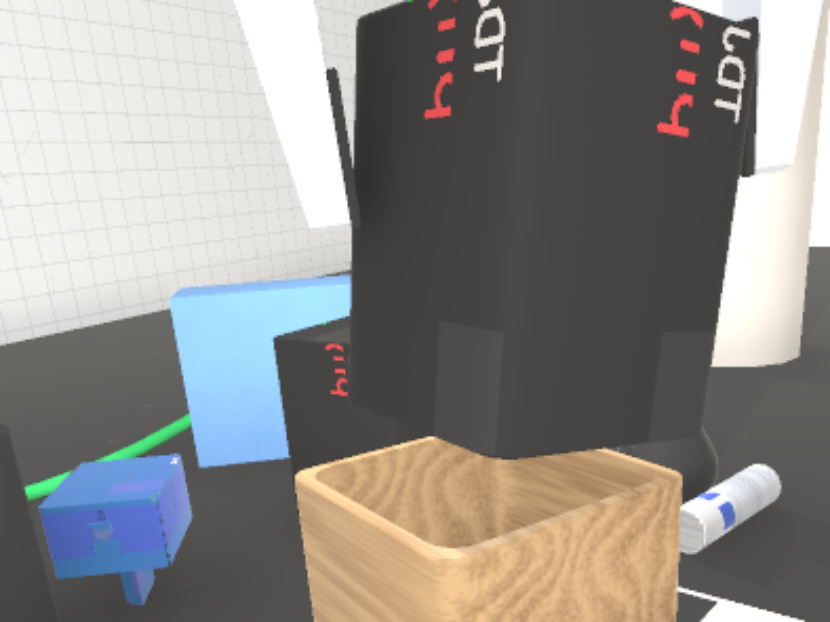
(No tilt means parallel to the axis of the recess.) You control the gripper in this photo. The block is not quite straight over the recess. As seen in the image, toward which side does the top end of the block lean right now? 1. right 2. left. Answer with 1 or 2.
1
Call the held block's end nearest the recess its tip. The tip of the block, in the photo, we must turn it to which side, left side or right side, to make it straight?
right
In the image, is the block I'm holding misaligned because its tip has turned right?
No
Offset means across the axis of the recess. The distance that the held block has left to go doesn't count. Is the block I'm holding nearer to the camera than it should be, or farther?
It's nearer than it should be.
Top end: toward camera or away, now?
away
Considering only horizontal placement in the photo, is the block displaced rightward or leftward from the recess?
It's displaced rightward.
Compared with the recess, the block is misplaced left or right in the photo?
Right
